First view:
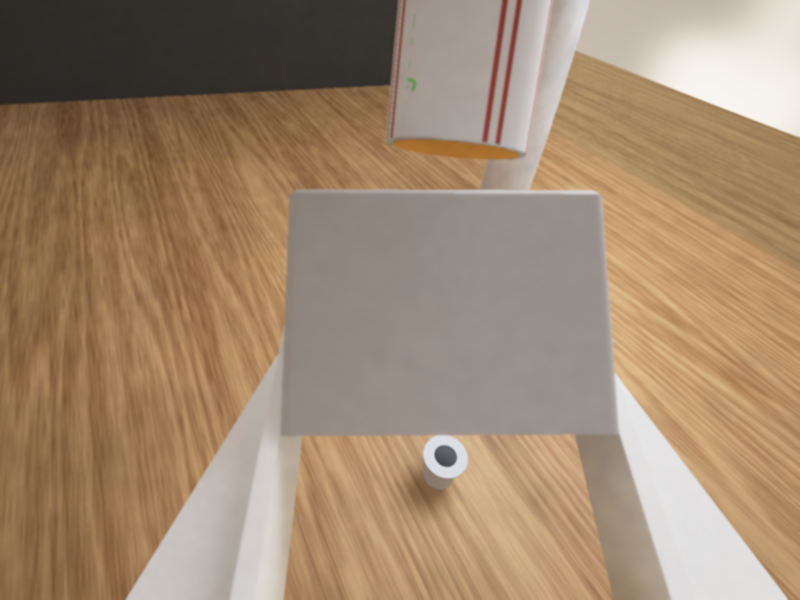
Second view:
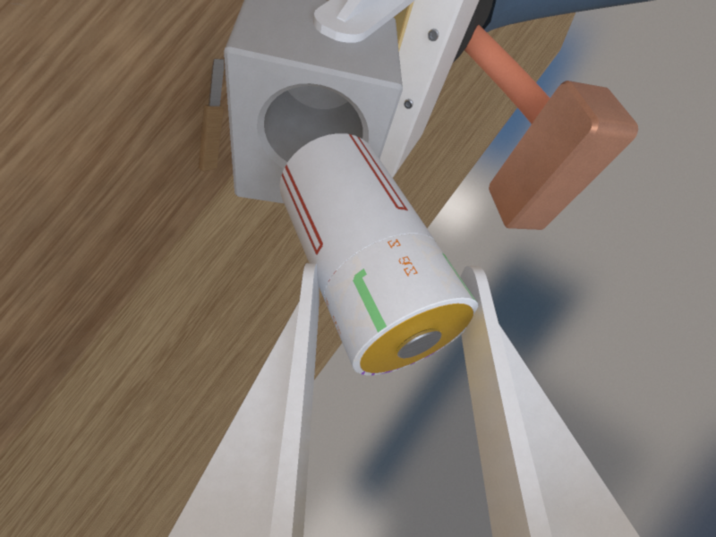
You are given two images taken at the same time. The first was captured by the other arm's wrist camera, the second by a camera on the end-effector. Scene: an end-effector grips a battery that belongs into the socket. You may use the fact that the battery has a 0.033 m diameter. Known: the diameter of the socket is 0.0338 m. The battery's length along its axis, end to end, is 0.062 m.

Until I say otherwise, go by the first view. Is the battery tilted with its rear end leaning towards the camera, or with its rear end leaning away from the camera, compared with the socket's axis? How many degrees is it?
21° towards
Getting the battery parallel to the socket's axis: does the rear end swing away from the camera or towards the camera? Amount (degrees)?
21° away
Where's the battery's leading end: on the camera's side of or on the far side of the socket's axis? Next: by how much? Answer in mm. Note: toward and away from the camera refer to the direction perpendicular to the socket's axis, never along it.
6.8 mm to the camera's side
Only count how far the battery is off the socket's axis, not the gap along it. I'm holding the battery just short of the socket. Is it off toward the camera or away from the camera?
It's off toward the camera.
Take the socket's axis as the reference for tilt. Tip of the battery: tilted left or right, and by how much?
Left by 9°
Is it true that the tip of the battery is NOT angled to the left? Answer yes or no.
no
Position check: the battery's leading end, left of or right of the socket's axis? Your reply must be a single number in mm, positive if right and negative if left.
-0.7
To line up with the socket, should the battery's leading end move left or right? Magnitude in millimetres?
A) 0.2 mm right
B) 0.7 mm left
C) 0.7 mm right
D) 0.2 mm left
C
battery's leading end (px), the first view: (454, 150)
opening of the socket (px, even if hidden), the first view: (459, 228)
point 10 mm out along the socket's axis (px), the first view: (458, 190)
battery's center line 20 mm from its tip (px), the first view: (466, 57)
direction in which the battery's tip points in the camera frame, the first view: [-0.11, 0.97, 0.23]
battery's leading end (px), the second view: (329, 178)
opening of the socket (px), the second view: (313, 136)
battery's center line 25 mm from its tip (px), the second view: (359, 233)
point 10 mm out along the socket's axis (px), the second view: (311, 156)
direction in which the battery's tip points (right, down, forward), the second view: [-0.38, -0.76, 0.53]
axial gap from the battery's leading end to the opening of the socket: 17.0 mm
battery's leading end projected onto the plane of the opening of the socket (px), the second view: (332, 144)
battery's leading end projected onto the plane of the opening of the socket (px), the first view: (456, 219)
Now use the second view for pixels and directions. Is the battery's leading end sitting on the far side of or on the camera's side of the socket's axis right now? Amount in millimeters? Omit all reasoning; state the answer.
2.2 mm to the far side
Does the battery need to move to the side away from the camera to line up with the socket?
No
